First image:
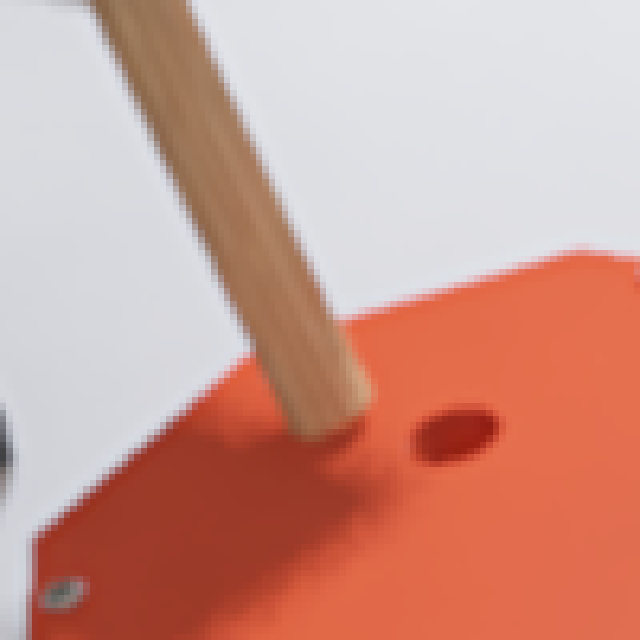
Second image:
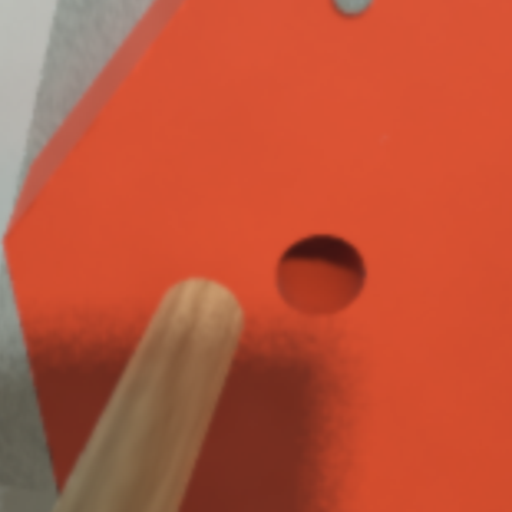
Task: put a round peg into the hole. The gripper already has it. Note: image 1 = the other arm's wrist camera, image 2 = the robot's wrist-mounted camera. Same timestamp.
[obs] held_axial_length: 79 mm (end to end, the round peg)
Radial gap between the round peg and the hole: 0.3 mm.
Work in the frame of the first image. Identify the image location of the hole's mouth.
(452, 435)
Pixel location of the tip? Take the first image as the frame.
(334, 420)
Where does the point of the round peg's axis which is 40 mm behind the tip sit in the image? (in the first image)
(171, 73)
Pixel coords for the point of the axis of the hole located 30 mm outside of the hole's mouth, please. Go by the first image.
(373, 176)
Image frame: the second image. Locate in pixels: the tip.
(203, 312)
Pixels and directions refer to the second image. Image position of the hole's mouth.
(320, 276)
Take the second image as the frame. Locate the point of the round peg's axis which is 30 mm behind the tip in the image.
(136, 466)
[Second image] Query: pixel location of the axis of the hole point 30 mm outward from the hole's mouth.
(353, 425)
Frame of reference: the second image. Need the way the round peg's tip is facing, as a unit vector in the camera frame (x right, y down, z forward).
[0.20, -0.43, 0.88]
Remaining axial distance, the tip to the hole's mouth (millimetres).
0.9 mm
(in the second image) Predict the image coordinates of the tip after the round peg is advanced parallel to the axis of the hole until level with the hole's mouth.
(203, 309)
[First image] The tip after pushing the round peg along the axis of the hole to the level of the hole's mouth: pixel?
(337, 426)
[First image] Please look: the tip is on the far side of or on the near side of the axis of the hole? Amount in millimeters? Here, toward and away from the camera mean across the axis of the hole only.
Far side, 8.2 mm
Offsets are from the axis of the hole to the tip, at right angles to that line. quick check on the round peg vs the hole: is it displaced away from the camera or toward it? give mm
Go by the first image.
away from the camera, 8.2 mm
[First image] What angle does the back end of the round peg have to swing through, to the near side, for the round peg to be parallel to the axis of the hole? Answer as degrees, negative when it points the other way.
9.5
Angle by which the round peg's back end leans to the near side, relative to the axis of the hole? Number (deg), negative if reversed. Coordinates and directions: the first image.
-9.5
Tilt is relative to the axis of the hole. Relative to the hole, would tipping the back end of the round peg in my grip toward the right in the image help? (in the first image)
Yes
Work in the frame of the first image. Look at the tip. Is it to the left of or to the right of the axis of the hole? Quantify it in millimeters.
Left, 10.8 mm
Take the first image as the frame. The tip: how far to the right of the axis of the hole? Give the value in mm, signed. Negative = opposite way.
-10.8
